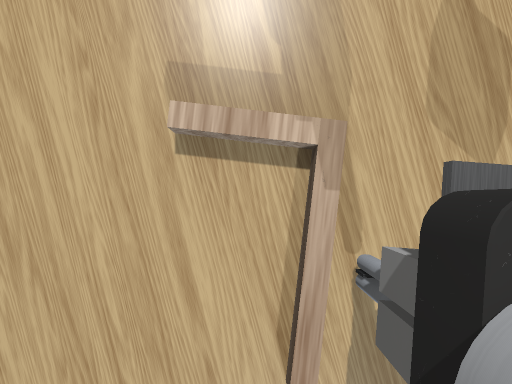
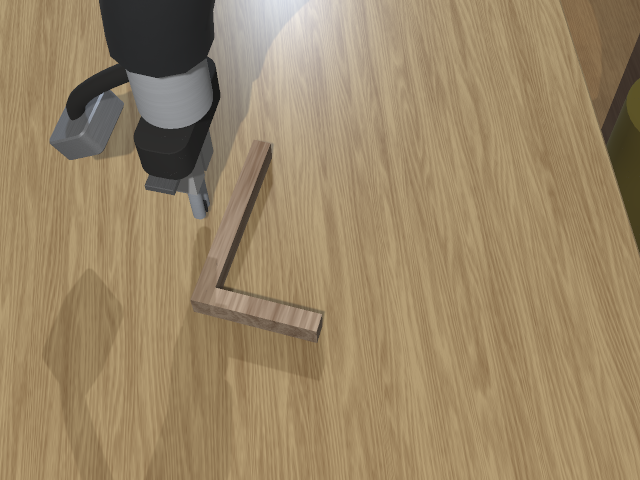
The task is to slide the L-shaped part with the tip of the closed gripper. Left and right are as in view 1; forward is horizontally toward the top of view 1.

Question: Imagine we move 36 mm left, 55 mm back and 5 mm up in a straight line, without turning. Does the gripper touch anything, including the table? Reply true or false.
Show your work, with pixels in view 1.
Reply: Path of the gripper's tip: [364, 270] to [302, 370]
Height above the table: 12 mm to 18 mm
After 36 mm, a finger hits the L-shaped part at [323, 315].
Answer: true
